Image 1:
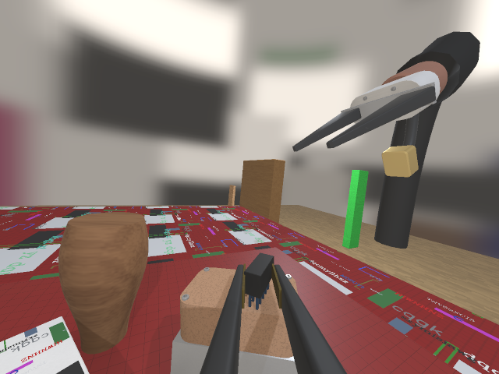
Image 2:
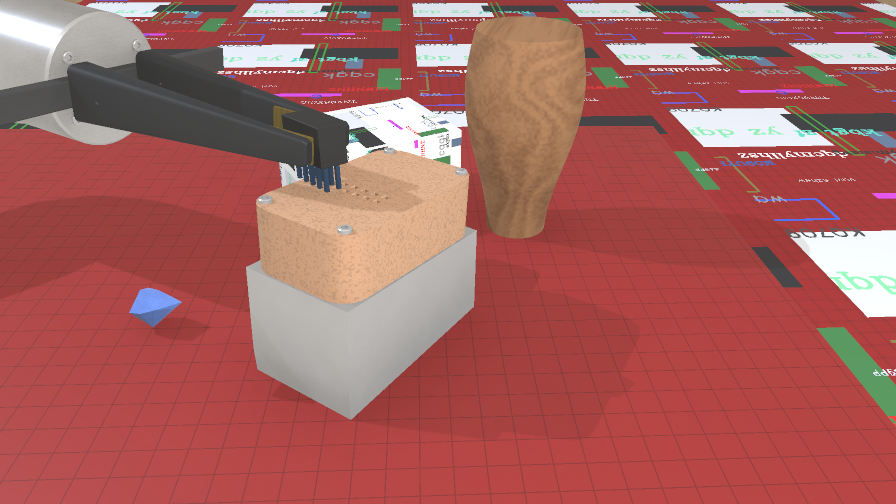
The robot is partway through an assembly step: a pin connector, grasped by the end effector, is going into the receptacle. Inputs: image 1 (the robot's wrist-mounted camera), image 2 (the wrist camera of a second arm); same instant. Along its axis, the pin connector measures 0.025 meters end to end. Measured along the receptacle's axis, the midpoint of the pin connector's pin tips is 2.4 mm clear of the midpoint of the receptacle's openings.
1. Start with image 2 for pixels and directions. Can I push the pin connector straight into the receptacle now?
No. Swing the pin connector's back end 4 deg right, pivoting on its leading end. Twist it 16 deg counterclockwise, as seen from its back end. Move the pin connector 15.8 mm right and 3.6 mm closer to the camera. Then guide it straight in.
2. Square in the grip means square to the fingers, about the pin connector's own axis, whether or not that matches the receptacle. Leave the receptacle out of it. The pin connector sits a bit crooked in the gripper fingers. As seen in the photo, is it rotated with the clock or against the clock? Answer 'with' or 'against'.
with
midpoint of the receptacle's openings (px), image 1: [251, 286]
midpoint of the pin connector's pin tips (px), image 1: [259, 297]
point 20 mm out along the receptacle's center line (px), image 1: [251, 261]
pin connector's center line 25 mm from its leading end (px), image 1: [260, 263]
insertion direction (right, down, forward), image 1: [-0.01, 1.00, 0.06]
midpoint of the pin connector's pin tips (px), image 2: [319, 183]
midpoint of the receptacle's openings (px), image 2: [360, 192]
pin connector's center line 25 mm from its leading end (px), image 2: [312, 119]
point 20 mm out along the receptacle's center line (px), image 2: [360, 142]
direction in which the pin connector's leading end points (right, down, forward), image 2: [0.01, 0.89, 0.45]
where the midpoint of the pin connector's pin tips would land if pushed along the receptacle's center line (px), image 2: [319, 188]
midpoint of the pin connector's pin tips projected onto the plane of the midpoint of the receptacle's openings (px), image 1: [259, 300]
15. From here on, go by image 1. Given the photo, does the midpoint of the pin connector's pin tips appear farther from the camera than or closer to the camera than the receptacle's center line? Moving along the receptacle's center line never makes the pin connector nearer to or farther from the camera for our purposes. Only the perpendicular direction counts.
closer
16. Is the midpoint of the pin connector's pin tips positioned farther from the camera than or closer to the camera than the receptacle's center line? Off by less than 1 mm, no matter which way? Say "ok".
closer
